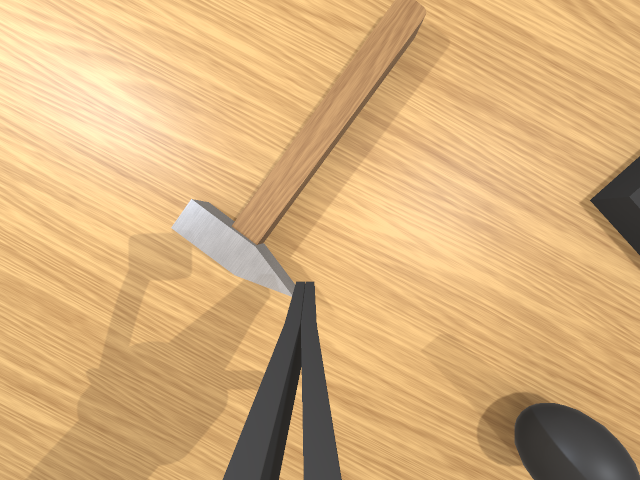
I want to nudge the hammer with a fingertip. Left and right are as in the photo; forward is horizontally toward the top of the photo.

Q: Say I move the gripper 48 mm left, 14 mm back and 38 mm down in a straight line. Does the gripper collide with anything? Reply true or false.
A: false
